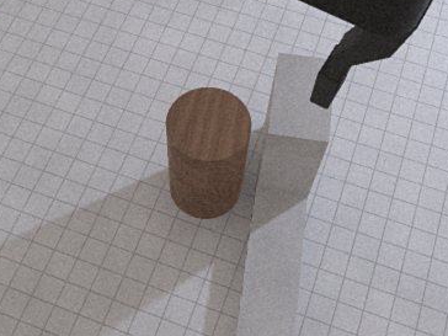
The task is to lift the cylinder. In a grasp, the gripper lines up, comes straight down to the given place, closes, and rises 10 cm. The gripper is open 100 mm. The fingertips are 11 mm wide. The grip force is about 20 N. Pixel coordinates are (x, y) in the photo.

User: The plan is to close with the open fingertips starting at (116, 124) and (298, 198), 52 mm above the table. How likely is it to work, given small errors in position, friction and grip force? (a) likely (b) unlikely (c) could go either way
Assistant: a
